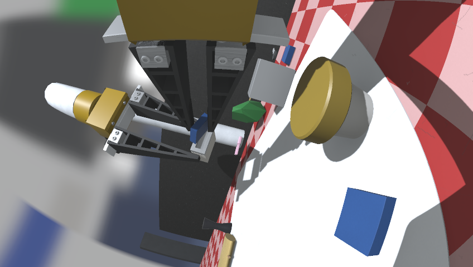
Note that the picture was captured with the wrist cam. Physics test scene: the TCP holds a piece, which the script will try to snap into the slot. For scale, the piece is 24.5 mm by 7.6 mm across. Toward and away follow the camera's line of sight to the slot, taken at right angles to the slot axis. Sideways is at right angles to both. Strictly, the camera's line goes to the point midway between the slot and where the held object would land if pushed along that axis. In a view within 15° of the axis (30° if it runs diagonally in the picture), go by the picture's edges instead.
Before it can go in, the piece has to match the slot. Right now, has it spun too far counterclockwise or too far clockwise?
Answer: clockwise
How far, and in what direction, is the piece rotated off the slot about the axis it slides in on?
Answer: 14.4 degrees clockwise
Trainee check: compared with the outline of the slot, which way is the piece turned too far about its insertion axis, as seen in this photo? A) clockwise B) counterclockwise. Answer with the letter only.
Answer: A
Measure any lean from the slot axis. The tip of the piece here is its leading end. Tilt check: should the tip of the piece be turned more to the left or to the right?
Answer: right
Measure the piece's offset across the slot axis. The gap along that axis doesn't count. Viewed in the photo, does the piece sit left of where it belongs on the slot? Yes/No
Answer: Yes
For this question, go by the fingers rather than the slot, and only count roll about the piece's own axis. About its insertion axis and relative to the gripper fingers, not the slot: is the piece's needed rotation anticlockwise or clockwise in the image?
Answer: anticlockwise
